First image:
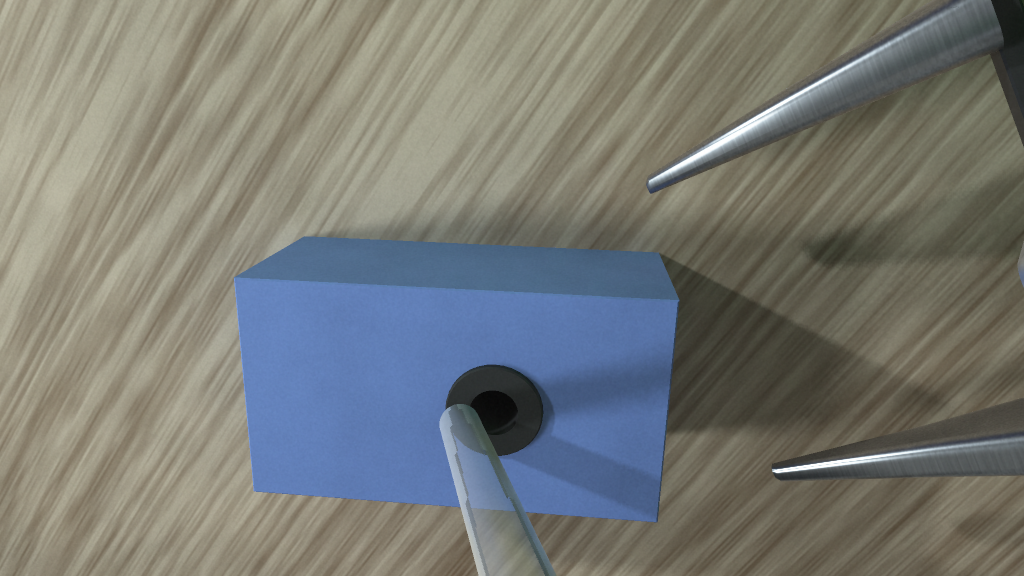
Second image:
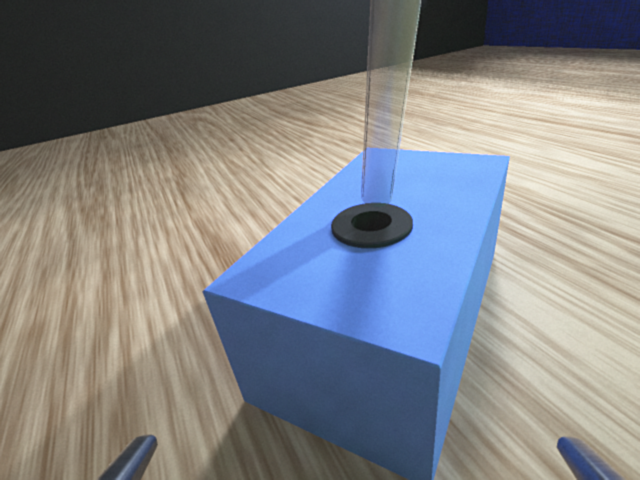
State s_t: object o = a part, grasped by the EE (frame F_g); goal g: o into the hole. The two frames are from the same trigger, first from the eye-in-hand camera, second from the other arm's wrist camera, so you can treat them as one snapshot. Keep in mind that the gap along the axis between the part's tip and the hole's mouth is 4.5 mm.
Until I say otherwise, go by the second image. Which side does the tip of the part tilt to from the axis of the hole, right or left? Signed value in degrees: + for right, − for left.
-6

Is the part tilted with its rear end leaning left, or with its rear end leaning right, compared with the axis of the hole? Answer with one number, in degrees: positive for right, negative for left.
+6

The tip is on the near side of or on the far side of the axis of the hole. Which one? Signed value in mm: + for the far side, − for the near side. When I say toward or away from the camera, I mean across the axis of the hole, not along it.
+8

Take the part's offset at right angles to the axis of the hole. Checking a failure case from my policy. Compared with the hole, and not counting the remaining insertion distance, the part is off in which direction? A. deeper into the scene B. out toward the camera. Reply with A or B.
A

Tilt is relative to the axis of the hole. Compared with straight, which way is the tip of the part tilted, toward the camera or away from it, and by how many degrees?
Away from the camera, 19°
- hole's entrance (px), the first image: (493, 413)
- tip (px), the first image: (459, 423)
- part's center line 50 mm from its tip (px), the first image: (487, 497)
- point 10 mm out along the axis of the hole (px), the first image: (488, 432)
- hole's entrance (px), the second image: (371, 220)
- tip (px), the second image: (376, 195)
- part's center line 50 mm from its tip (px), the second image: (393, 25)
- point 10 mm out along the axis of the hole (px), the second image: (369, 191)
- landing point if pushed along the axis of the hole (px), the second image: (377, 208)
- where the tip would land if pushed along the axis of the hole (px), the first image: (462, 415)
